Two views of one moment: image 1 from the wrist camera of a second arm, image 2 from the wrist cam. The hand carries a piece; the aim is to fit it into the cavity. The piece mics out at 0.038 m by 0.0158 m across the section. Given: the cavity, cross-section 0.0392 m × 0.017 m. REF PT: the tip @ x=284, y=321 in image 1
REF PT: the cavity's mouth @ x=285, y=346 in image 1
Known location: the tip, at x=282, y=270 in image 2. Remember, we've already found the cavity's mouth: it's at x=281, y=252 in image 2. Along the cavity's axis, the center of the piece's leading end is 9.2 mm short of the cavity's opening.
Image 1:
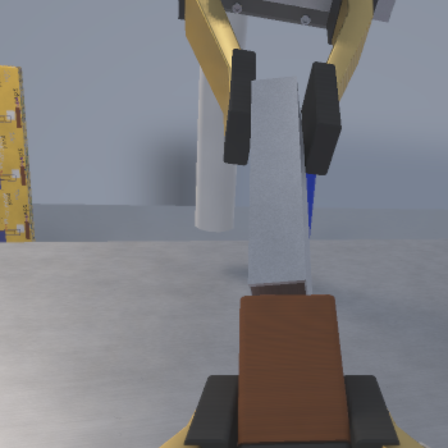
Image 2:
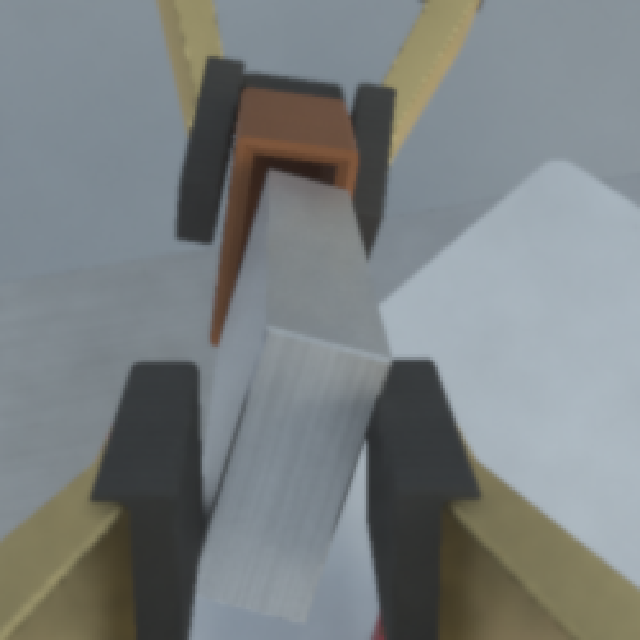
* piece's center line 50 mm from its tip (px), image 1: x=281, y=197
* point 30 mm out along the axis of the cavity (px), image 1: x=282, y=269
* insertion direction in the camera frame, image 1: [0.04, 0.80, -0.60]
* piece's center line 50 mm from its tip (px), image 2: x=283, y=365
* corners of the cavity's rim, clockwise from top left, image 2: x=253, y=156, x=338, y=167, x=308, y=343, x=228, y=333
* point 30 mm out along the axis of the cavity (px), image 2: x=283, y=314
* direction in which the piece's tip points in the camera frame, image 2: [0.03, -0.27, 0.96]
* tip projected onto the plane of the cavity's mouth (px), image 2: x=281, y=252
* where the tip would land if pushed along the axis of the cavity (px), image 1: x=285, y=346
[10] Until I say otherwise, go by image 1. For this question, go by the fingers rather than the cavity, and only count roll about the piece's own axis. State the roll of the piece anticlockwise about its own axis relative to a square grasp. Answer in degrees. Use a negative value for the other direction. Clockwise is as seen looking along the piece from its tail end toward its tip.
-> -17
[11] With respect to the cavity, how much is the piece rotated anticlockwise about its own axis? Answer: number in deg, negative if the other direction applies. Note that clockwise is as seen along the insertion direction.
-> -8
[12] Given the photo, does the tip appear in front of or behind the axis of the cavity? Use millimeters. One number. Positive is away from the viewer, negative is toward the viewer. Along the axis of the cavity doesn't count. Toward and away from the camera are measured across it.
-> 0.0
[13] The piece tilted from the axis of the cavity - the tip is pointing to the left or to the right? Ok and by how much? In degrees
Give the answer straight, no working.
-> left, 1°
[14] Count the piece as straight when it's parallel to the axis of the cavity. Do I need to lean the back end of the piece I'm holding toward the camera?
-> No.
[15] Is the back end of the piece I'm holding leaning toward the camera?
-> Yes.
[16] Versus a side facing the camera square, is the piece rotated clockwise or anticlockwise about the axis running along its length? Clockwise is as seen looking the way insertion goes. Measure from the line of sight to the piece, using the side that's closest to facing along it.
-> clockwise
